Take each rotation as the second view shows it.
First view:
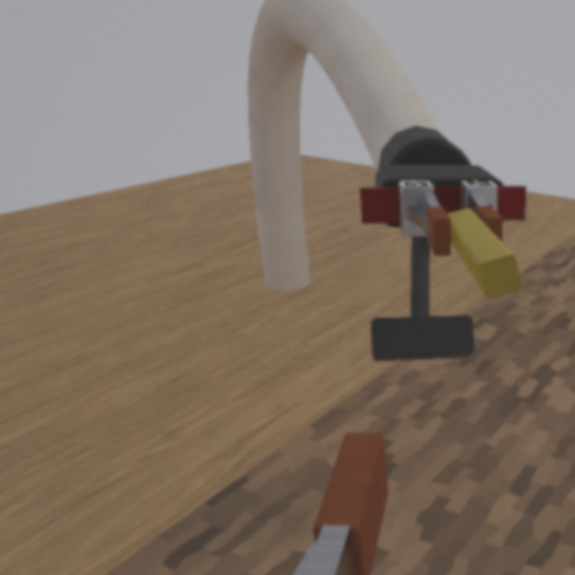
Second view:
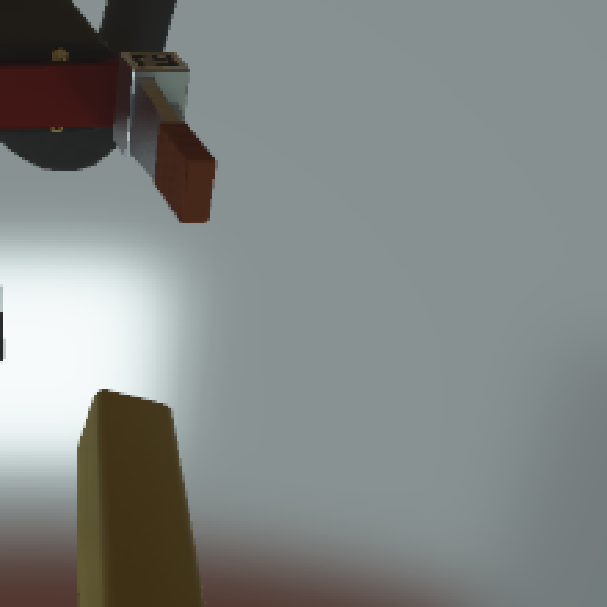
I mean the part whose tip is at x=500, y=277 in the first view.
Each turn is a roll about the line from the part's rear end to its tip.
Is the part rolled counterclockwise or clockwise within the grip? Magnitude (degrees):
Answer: 14 deg clockwise
